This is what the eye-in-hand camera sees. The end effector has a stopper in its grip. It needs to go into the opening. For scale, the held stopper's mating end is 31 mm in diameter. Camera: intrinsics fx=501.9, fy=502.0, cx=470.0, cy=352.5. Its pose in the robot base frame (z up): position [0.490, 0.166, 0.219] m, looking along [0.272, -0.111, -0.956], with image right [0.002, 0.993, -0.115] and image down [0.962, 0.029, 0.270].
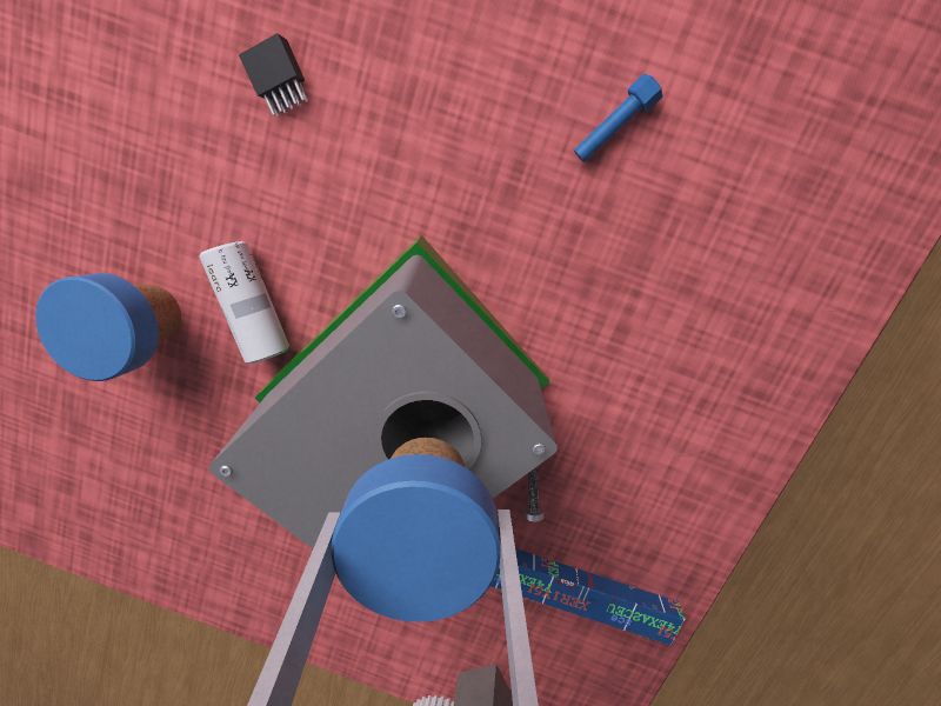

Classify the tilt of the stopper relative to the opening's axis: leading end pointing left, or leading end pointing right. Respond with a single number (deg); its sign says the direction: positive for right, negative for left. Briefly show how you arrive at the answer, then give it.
Leading end at (426, 472)
30 mm back along its center line: (419, 530)
If it were straight, that would be at (417, 538)
The difference has a component of 0.4 px right
At about 3.63 px/mm, that's 0.4 / 3.63 = 0.1 mm
Its tail end leans asin(0.1 / 30) = 0° that way
=> 0

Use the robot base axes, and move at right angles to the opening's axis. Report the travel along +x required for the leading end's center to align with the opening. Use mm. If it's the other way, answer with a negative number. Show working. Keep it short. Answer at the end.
Move right ≈ -1.2 mm, along [0.15, 0.98, -0.13]
Move to the far side ≈ -6.3 mm, along [0.98, -0.17, -0.10]
x: -1.2 × 0.15 + -6.3 × 0.98 = -6.4 mm
=> -6.4

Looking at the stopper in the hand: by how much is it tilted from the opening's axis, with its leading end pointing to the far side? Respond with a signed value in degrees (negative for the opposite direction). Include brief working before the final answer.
If it were straight, the stopper would be seen about 36° from end-on
It's seen about 31° from end-on
Its tail end leans 36 - 31 = 5° to the near side, so its leading end points to the far side
=> 5

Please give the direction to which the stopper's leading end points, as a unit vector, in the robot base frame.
[-0.03, -0.13, -0.99]

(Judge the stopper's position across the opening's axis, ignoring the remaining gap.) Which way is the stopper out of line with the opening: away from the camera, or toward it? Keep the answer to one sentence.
It is out of line away from the camera.

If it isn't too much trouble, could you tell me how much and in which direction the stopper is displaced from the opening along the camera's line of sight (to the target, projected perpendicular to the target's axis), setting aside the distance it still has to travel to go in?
6.3 mm away from the camera

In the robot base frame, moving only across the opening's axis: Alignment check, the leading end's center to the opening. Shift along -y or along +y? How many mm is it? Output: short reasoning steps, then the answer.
Move right ≈ -1.2 mm, along [0.15, 0.98, -0.13]
Move to the far side ≈ -6.3 mm, along [0.98, -0.17, -0.10]
y: -1.2 × 0.98 + -6.3 × -0.17 = -0.1 mm
=> -y, 0.1 mm

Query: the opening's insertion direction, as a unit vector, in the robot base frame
[-0.12, -0.11, -0.99]
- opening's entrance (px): (427, 441)
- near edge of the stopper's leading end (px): (431, 437)
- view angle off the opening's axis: 33 degrees
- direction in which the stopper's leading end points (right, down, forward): [-0.01, -0.30, 0.95]
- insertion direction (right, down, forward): [0.00, -0.39, 0.92]
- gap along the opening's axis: 9.0 mm
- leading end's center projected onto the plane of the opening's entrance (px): (429, 456)
